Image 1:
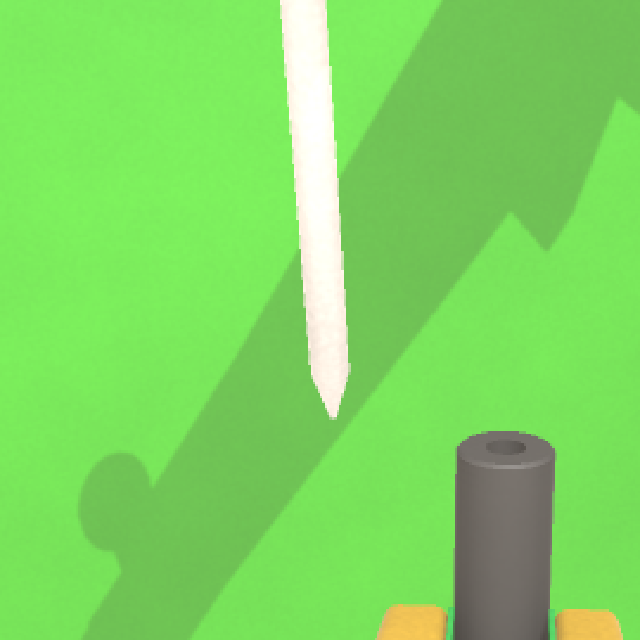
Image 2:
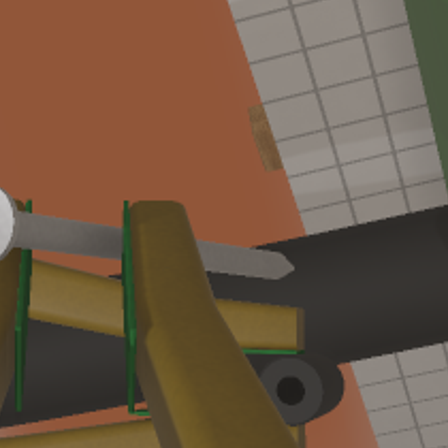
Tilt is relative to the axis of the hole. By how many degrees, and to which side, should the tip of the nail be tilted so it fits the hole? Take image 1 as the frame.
1.8° to the left
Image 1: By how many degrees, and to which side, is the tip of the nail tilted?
1.8° to the right
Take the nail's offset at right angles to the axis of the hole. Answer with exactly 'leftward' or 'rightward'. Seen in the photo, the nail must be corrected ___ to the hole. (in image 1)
rightward
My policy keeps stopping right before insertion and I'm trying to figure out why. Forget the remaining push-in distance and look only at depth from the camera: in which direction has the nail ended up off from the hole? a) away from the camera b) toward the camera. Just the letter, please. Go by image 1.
a
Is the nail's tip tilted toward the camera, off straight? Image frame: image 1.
No.
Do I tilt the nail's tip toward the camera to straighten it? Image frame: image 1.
Yes.
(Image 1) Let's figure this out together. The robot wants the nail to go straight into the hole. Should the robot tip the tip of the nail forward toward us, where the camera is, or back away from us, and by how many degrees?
Forward toward us, 17.7 degrees.
